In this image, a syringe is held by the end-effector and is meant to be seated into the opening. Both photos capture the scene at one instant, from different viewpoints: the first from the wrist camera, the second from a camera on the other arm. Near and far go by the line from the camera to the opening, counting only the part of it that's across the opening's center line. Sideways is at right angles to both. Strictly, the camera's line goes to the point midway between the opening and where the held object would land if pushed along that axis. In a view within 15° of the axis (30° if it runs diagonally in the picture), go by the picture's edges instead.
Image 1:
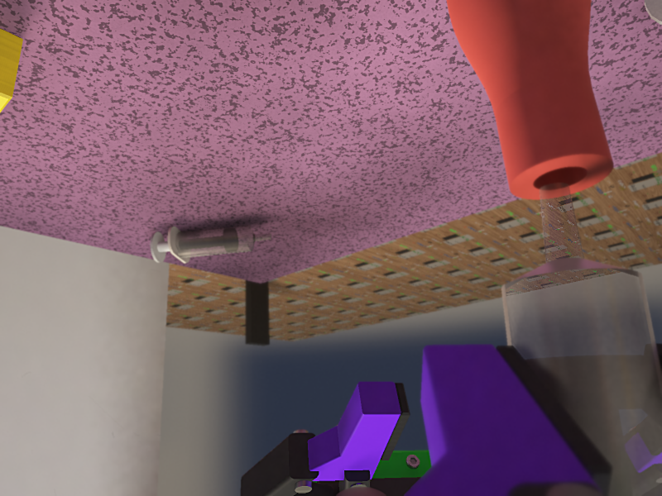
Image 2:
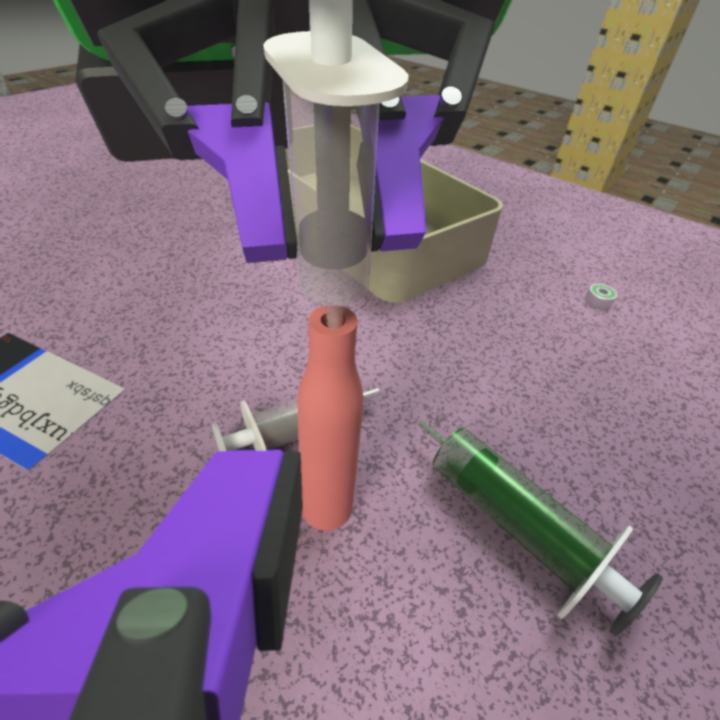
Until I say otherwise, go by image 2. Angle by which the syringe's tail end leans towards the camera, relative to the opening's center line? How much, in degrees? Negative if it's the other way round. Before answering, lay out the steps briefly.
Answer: If it were straight, the syringe would be seen about 50° from end-on
It's seen about 46° from end-on
Its tail end leans 50 - 46 = 4° towards the camera, so its tip points away from the camera
So: +4
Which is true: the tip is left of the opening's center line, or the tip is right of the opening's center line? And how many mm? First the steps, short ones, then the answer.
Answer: Tip at (334, 324), opening at (333, 319)
Gap along the axis ≈ 0.3 mm
Pushed straight in, it lands at (334, 325)
Its miss has a component of 1.9 px right
Scale that way ≈ 3.66 px/mm
Offset = 1.9 / 3.66 = 0.5 mm
So: 0.5 mm right
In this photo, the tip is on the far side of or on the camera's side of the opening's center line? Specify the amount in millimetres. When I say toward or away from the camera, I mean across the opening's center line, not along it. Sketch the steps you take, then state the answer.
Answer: Image 2: tip at (334, 324), opening at (333, 319)
Image 1: tip at (553, 188), opening at (559, 178)
Let g be the gap along the axis, d the offset away from image 2's camera, and s the offset to the right in image 2
s ≈ 0.5 mm
In image 2 it looks -1.2 mm out along the axis: 0.77 g + 0.63 d = -1.2
In image 1 it looks 1.1 mm out along the axis: 0.92 g - 0.31 d + 0.25 s = 1.1
Solving: g = 0.3 mm, d = -2.3 mm
So: 2.3 mm to the camera's side
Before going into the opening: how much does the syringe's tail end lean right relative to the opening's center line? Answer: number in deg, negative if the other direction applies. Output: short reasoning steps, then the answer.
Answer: Tip at (334, 324)
50 mm back along its center line: (332, 137)
If it were straight, that would be at (341, 131)
The difference has a component of 8.7 px left
At about 5.09 px/mm, that's 8.7 / 5.09 = 1.7 mm
Its tail end leans asin(1.7 / 50) = 2° that way, so its tip points right
So: -2
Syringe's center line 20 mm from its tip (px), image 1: (574, 326)
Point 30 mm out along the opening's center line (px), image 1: (613, 401)
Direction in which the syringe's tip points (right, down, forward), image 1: [-0.01, -0.96, 0.28]
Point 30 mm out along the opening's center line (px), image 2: (336, 219)
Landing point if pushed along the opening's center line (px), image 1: (553, 186)
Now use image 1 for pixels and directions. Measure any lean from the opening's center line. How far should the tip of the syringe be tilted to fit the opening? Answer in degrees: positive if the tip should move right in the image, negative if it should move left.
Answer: -4°
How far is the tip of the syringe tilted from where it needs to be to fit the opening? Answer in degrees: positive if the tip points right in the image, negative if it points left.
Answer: +4°
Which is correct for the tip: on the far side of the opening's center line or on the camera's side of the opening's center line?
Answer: Far side
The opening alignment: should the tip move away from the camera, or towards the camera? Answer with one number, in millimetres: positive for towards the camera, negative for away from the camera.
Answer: +2.1
